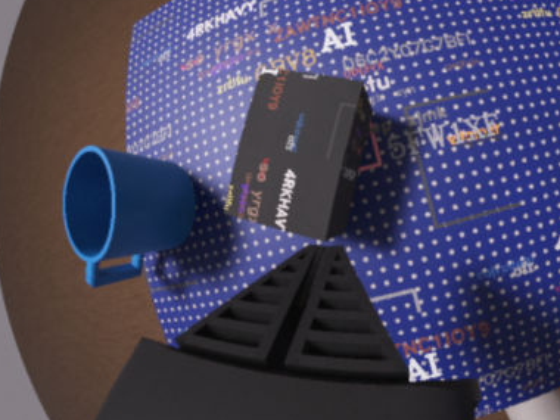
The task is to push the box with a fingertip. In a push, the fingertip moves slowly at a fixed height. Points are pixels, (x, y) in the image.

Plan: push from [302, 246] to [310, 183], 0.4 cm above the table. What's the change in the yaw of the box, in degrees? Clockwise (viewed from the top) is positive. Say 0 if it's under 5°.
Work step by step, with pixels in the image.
In the image, it goes mostly up.
The center of mass is at [304, 155]. Projected to the push's height, it's at [314, 161].
The push's line passes through the center of mass.
Pushing up, through the center of mass, slides it with almost no turn.
Answer: 0
